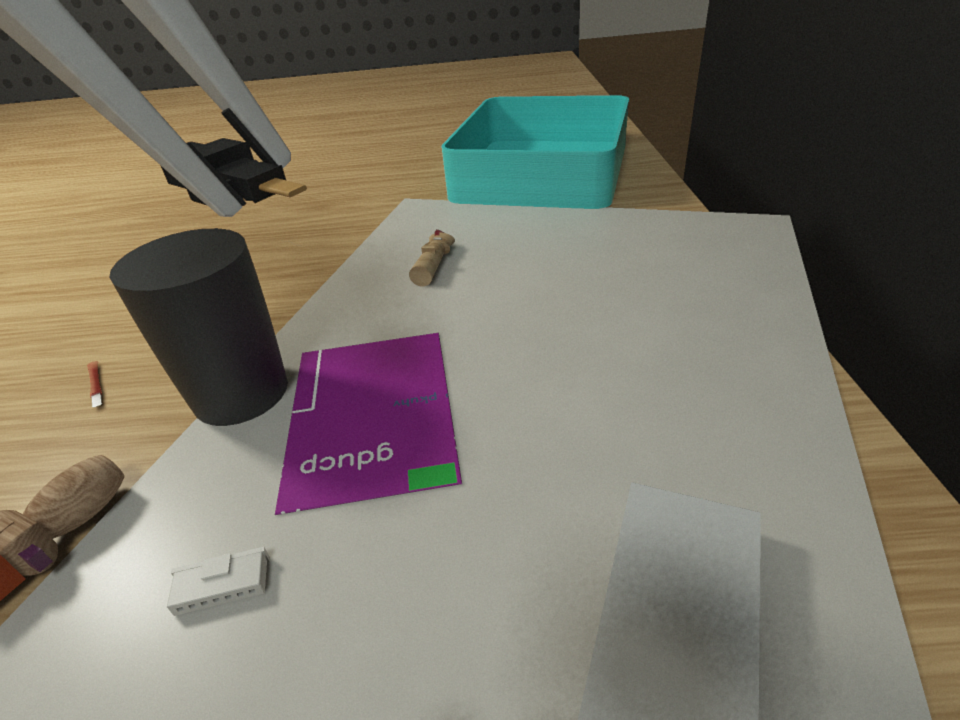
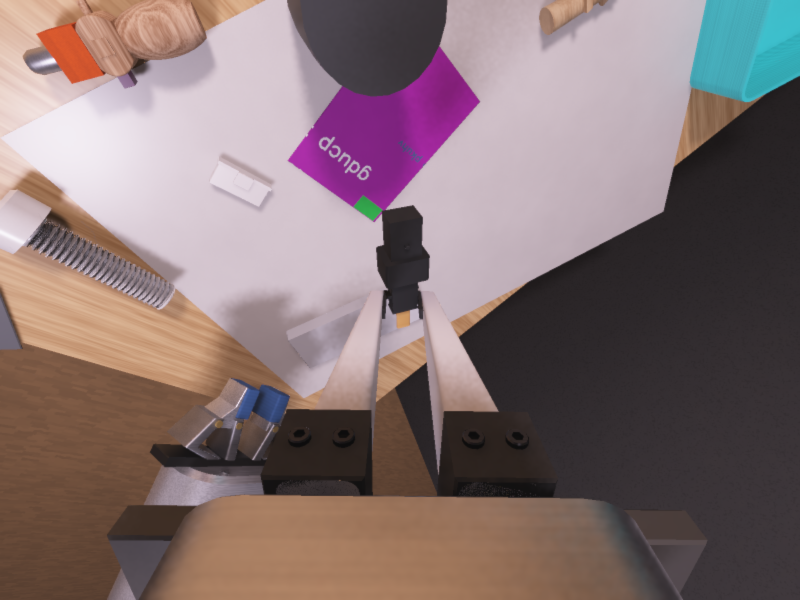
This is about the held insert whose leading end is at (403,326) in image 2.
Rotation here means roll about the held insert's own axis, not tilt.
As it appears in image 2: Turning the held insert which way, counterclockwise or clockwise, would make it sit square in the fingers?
Clockwise

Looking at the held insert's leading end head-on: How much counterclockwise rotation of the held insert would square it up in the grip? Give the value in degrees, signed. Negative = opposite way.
19

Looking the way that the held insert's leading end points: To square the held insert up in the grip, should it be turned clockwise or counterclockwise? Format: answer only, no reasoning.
Clockwise

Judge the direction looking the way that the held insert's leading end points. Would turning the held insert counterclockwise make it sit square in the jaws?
No
